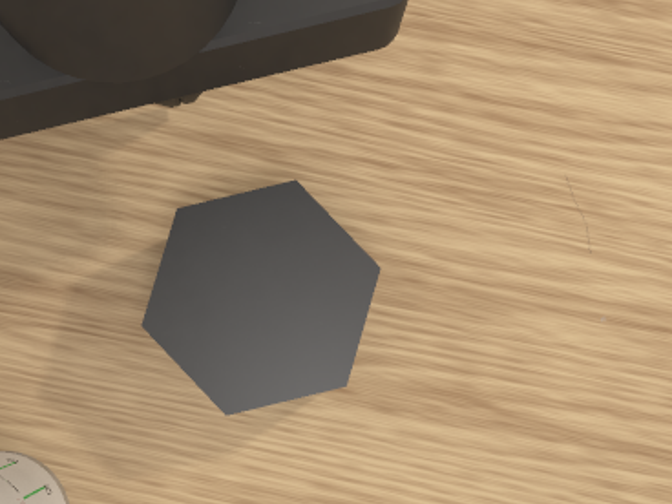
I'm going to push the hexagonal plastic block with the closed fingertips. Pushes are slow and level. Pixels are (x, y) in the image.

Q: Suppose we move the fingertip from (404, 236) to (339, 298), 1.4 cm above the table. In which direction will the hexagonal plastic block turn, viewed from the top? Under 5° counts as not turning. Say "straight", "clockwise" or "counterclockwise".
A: clockwise
